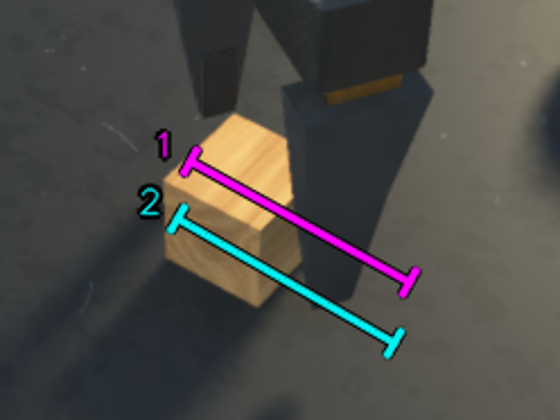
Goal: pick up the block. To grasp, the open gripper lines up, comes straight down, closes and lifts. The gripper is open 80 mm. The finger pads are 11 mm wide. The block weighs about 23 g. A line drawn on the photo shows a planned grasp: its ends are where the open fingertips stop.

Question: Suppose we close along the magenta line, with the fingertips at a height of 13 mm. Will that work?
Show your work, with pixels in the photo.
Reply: Open fingertips: (190, 161) and (409, 282)
Way in: clear.
The fingers overlap it by 20 mm from their tips.
Width at the pads: 34 mm
Once gripped, the pads press on it about 5° from head-on.
Weight: about 23 g
Center of mass: (246, 209), 9 mm horizontally from the middle of where it's gripped
The pads can hold that.
Answer: Yes
